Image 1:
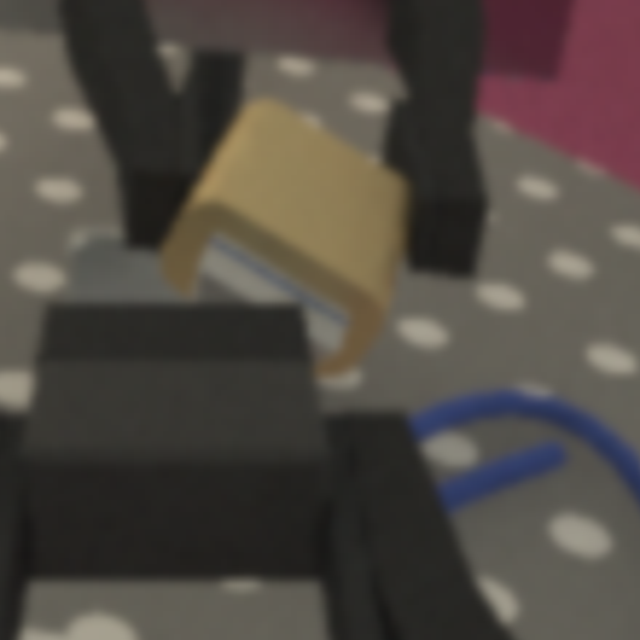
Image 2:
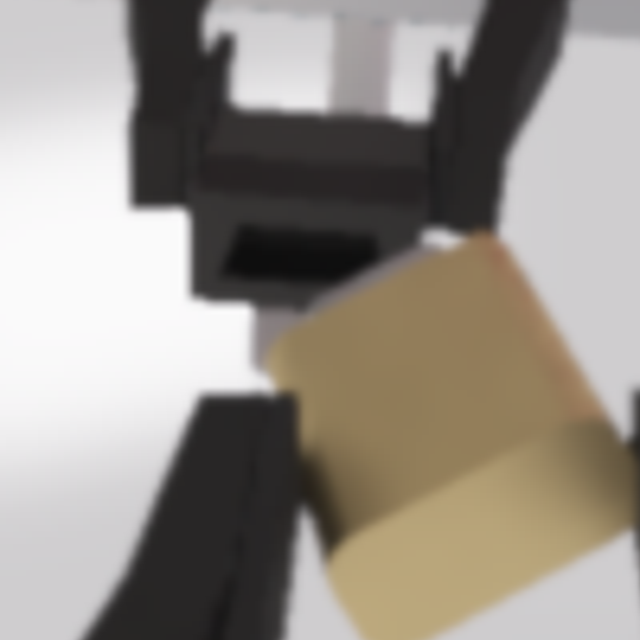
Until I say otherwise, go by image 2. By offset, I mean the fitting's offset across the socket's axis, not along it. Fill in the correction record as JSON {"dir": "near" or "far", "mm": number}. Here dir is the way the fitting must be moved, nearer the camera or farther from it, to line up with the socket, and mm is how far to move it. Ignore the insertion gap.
{"dir": "far", "mm": 4}

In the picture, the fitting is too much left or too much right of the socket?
Too much right

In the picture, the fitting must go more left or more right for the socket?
More left

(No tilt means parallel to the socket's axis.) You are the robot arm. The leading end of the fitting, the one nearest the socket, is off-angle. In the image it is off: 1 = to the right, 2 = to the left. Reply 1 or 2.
2

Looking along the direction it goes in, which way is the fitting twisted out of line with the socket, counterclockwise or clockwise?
It's twisted 28° counterclockwise out of line.

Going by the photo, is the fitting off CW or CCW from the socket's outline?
It's off 28° CCW.

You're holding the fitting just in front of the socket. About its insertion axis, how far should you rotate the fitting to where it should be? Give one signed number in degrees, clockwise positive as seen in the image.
+28°
